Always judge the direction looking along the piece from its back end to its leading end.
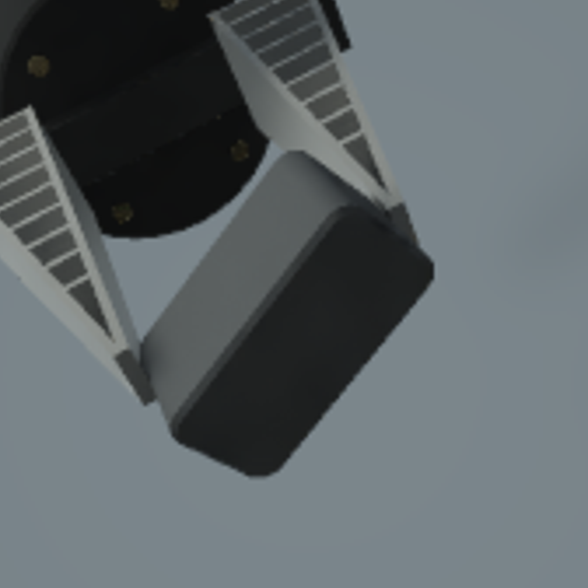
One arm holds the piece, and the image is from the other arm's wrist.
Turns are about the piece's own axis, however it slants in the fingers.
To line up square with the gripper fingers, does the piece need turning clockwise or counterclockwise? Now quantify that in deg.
counterclockwise, 28°
